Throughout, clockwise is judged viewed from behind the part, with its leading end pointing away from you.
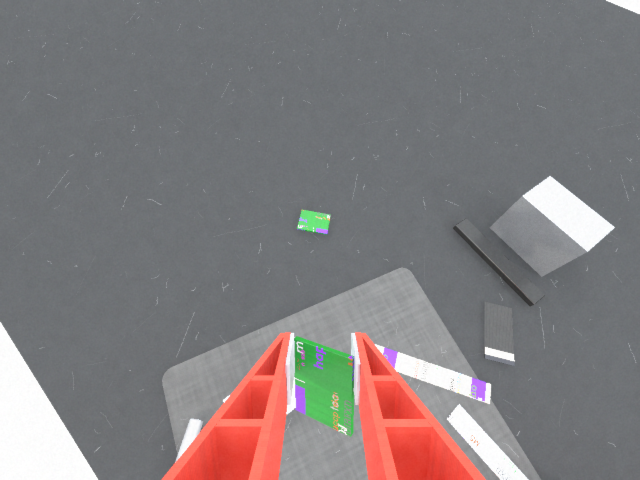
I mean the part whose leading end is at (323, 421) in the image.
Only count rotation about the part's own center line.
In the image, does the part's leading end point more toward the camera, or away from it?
Away
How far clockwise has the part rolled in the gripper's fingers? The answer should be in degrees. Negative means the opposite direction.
31.2
